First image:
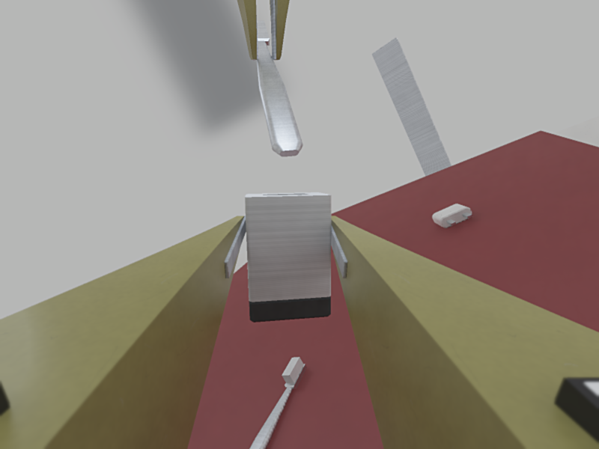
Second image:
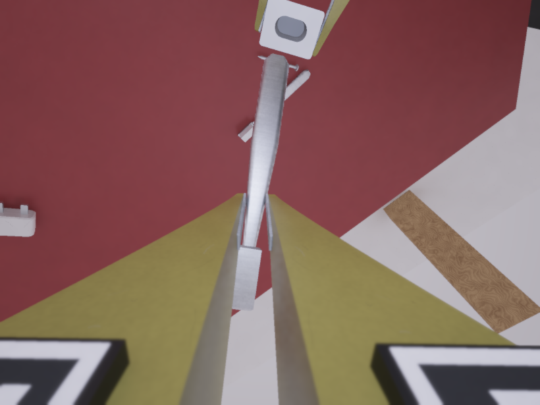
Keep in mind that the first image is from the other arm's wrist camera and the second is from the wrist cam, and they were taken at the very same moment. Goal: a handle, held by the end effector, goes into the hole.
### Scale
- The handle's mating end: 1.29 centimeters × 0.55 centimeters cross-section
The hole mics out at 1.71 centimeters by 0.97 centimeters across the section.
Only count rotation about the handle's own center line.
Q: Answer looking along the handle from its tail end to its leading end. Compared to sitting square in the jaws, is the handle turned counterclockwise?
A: no
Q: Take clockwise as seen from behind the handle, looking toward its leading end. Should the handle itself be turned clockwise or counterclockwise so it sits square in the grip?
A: counterclockwise
